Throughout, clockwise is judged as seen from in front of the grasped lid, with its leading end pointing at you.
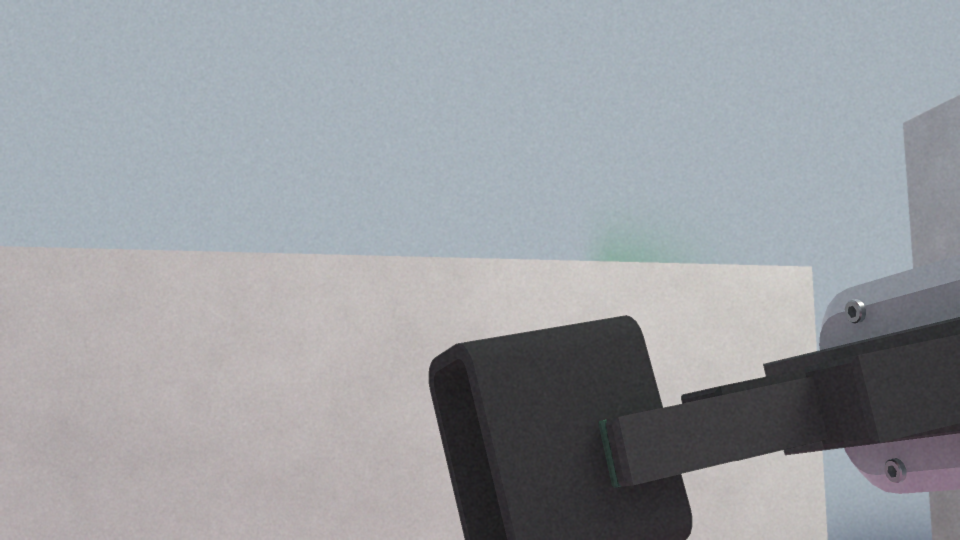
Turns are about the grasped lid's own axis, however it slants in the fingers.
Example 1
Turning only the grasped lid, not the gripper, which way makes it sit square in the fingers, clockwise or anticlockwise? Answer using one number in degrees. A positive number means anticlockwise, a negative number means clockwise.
-5
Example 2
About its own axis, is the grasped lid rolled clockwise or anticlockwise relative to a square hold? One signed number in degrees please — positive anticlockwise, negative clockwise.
5
